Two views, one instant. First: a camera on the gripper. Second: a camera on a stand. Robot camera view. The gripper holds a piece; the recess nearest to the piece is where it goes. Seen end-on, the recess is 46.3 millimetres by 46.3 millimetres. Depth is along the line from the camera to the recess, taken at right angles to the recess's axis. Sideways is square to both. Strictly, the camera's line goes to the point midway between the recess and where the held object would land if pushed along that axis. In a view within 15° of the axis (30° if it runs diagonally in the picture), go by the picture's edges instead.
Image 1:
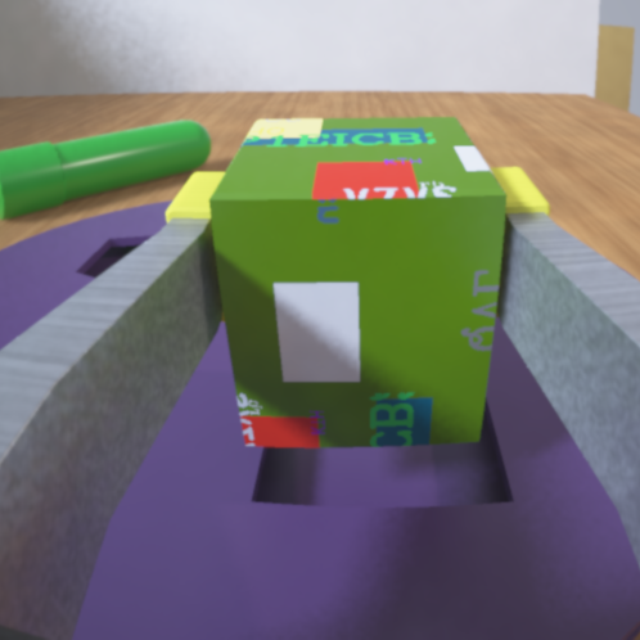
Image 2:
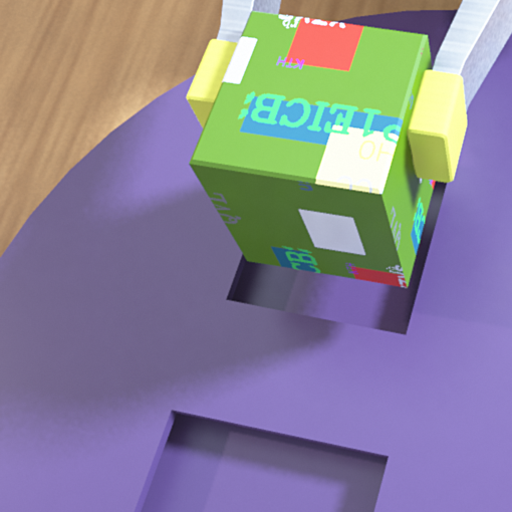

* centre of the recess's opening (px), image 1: (381, 425)
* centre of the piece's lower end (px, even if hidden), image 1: (361, 378)
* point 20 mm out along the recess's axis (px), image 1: (383, 346)
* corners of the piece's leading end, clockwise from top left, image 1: (274, 324), (445, 321), (473, 441), (250, 445)
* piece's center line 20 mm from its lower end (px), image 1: (359, 289)
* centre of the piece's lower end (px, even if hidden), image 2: (349, 203)
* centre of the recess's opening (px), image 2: (341, 231)
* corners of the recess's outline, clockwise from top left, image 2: (283, 138), (451, 167), (406, 335), (225, 299)
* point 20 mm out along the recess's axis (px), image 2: (324, 198)
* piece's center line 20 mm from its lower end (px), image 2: (334, 161)
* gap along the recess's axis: 13.9 mm
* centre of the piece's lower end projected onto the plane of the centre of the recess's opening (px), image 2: (359, 226)
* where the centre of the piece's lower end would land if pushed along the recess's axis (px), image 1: (360, 431)
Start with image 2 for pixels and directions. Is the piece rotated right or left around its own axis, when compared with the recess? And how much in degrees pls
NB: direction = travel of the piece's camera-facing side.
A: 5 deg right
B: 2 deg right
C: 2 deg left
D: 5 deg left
B
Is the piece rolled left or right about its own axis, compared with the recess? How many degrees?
right, 2 deg
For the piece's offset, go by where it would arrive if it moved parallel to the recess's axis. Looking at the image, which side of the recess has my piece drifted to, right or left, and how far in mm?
Right, 4.6 mm
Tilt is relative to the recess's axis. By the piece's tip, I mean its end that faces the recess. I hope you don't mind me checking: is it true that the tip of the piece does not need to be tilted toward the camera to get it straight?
Yes
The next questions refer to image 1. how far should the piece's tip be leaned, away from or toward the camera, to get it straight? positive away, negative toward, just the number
-4°
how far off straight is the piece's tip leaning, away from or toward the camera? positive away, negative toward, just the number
+4°
